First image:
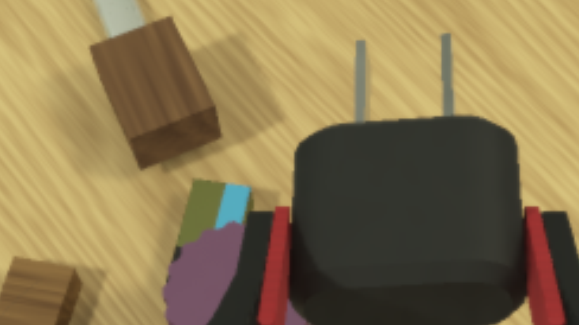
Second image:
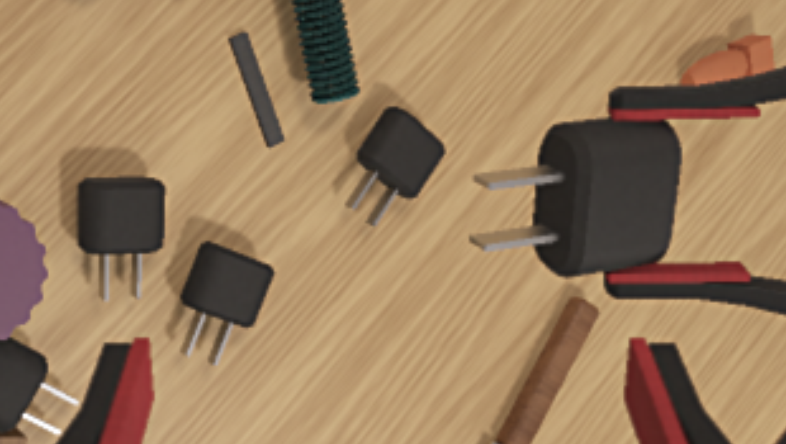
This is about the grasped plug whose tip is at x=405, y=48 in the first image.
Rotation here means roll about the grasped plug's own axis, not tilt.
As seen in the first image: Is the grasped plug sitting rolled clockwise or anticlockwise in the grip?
Anticlockwise

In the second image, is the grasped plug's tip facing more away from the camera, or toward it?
Toward

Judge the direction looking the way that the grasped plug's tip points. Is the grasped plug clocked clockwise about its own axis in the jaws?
No

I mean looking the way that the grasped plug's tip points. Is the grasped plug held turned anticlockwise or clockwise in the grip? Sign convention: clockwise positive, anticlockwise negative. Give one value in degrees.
-7
